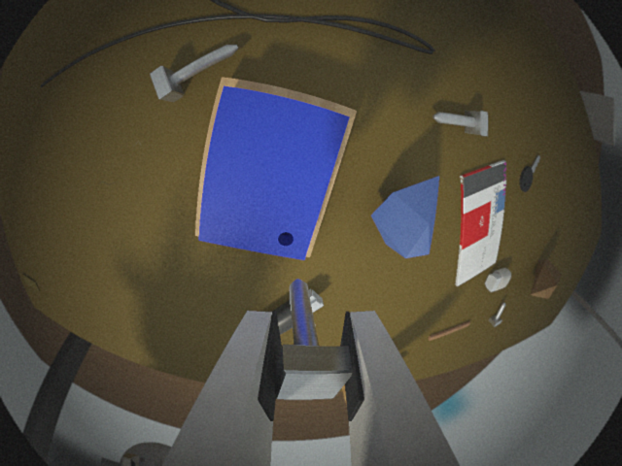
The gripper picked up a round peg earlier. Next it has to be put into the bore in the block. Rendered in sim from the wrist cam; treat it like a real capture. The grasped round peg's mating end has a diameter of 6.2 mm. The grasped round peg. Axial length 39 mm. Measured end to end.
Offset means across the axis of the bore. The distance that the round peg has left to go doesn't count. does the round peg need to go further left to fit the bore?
yes
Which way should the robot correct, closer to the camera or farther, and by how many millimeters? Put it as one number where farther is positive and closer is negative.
-5.9 mm
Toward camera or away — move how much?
5.9 mm toward the camera.
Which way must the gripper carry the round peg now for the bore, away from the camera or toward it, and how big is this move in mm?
Toward the camera, 5.9 mm.
